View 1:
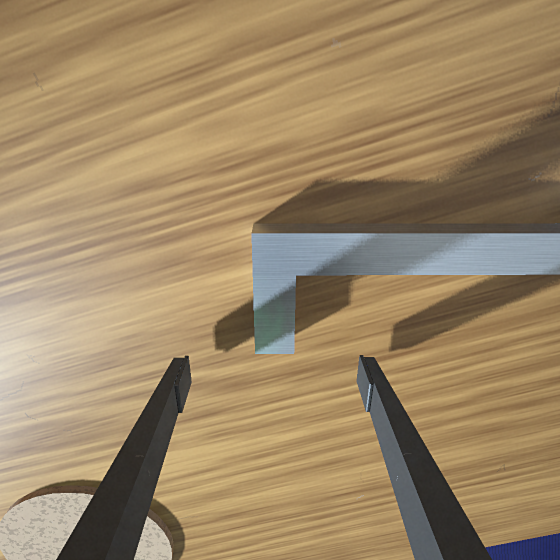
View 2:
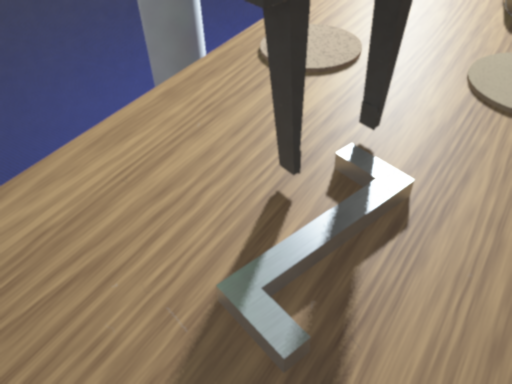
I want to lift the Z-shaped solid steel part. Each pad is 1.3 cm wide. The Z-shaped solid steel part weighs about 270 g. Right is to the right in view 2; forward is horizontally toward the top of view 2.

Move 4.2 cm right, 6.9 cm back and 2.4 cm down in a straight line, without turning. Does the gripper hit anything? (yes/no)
yes
